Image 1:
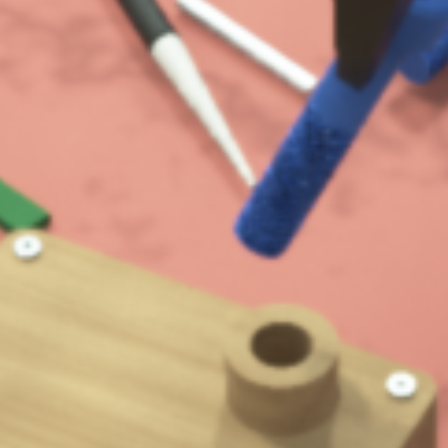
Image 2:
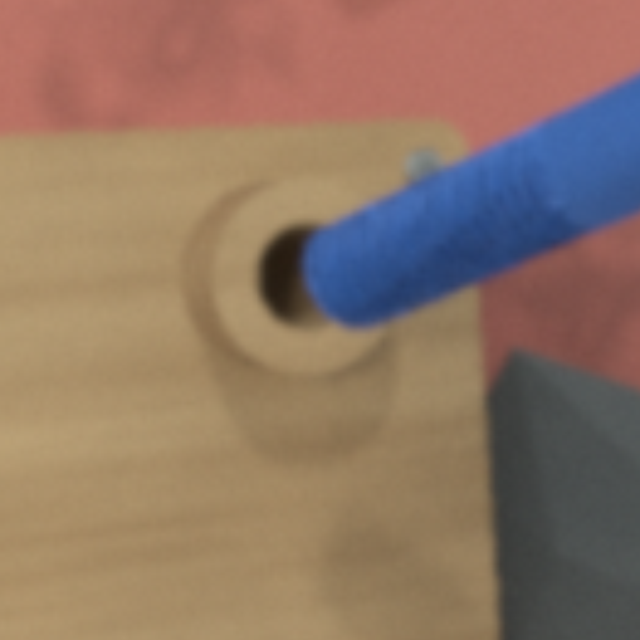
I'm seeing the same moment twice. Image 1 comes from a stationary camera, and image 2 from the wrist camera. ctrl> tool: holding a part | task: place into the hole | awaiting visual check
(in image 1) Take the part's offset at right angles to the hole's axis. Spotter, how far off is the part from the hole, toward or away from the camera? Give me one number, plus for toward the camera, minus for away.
-2.2 mm

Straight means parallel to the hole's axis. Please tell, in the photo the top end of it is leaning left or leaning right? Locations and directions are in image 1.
right

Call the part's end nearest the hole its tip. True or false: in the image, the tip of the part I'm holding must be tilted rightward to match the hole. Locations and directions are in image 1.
True

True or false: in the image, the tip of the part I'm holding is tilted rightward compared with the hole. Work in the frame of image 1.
False

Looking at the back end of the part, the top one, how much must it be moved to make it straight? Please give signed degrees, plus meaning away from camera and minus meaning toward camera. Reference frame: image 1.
-4°

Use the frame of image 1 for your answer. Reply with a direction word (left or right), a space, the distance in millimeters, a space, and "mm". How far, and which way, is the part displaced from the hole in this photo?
left 3.1 mm

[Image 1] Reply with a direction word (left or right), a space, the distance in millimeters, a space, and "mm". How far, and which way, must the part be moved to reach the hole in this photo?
right 3.1 mm
